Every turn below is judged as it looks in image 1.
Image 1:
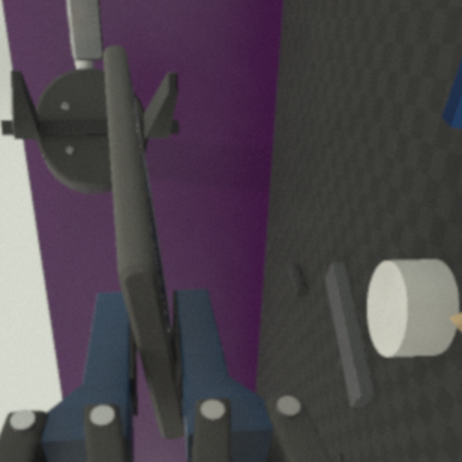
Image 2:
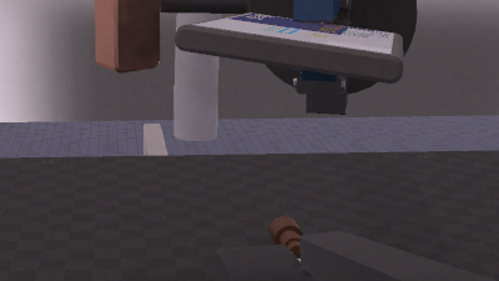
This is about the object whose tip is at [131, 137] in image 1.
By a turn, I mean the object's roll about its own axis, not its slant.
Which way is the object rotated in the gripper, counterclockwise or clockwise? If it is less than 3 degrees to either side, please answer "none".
Counterclockwise
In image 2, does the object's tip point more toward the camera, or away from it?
Toward
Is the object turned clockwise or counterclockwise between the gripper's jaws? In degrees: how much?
Counterclockwise, 7 degrees
